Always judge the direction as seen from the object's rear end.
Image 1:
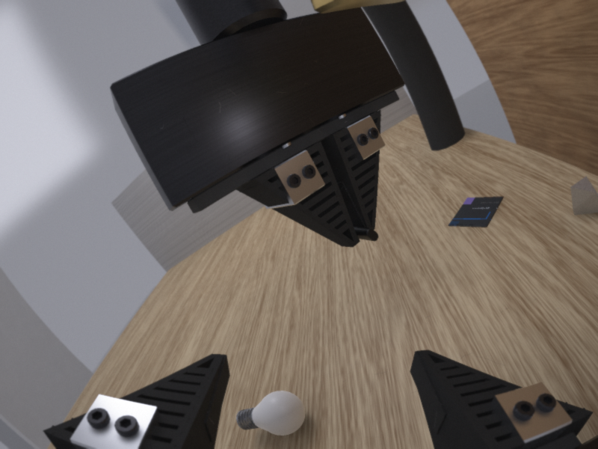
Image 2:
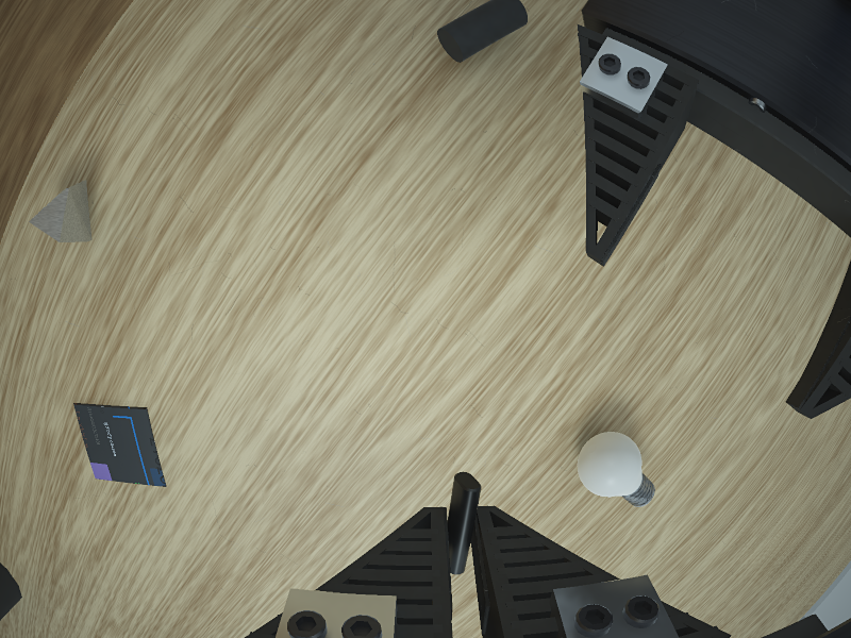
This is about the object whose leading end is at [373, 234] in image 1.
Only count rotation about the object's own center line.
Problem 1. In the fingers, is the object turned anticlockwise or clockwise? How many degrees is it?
clockwise, 25 degrees
